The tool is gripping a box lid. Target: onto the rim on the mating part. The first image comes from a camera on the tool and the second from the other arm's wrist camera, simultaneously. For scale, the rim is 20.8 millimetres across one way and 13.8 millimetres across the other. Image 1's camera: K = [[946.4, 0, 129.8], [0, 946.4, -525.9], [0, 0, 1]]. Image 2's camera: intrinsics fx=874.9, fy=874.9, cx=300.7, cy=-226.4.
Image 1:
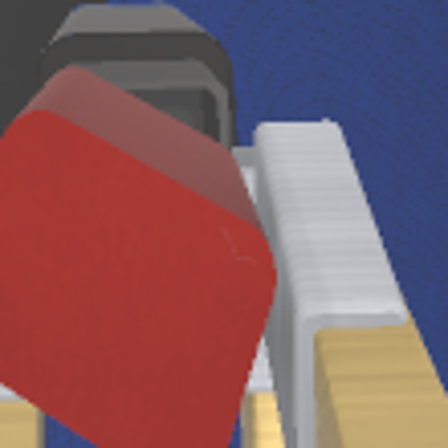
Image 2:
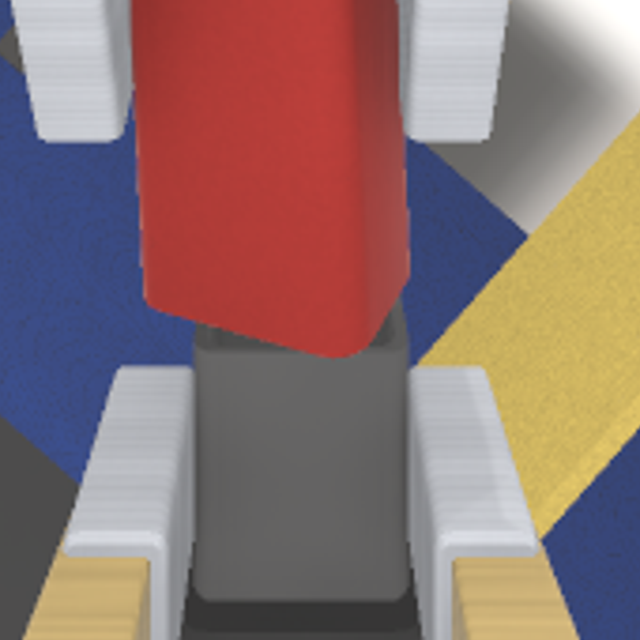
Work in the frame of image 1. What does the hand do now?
Tilt the box lid's tail end 2.7 degrees to the right, pivoting on its leading end. Roll it 25.9 degrees anticlockwise, as seen from its tail end. Shift the box lid 2.2 mm to the right and 2.8 mm toward the top of the picture. Then push it straight on.

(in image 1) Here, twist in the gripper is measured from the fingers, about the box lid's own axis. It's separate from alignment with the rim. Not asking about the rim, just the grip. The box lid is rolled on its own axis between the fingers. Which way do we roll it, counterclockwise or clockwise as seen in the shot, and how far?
Counterclockwise, 25.9°

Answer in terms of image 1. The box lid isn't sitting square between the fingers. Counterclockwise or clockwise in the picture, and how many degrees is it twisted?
Clockwise, 25.9°
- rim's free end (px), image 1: (140, 152)
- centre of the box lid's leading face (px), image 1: (122, 189)
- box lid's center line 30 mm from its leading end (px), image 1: (109, 271)
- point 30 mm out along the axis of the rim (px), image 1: (151, 215)
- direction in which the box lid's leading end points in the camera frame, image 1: [0.03, 0.45, 0.89]
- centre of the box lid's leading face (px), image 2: (278, 283)
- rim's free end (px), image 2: (301, 306)
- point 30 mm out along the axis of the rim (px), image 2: (301, 14)
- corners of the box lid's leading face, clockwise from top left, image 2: (128, 305), (219, 219), (419, 262), (357, 369)
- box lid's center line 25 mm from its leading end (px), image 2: (266, 32)
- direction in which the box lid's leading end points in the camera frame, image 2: [0.05, 1.00, 0.02]
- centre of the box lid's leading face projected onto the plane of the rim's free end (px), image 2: (278, 323)
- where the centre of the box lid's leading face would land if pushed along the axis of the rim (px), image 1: (121, 182)
